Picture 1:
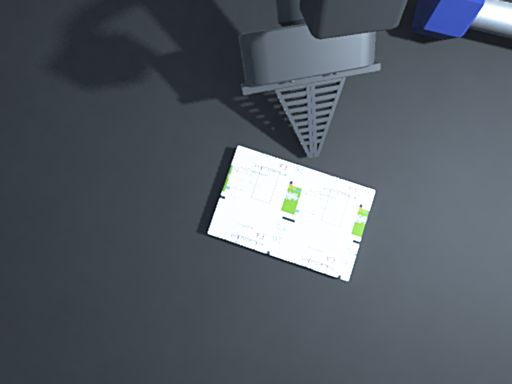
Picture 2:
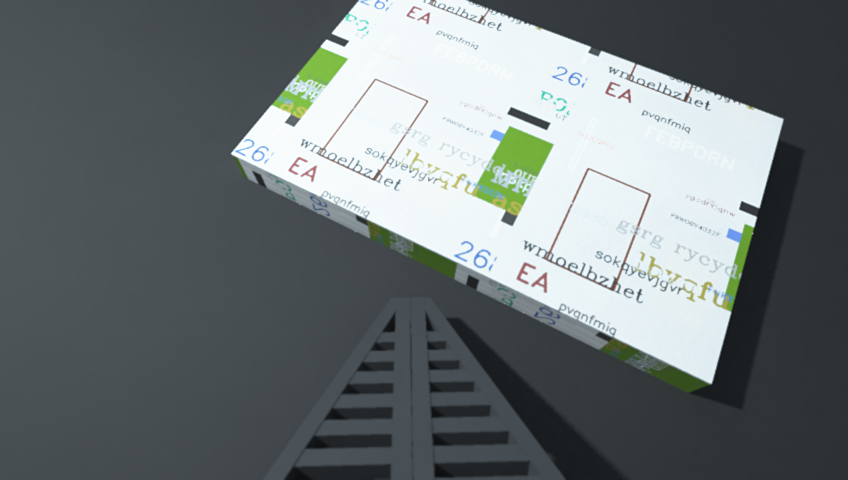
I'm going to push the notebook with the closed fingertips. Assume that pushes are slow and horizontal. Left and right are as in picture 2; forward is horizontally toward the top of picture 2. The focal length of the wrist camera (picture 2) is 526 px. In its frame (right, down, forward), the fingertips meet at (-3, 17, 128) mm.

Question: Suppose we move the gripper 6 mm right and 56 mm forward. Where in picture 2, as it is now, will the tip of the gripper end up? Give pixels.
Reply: (431, 123)

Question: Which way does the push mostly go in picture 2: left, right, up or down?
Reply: up

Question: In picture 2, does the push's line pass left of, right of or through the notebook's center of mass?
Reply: Left of it

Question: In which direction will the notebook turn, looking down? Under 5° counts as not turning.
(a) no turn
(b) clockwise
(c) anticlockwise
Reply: b
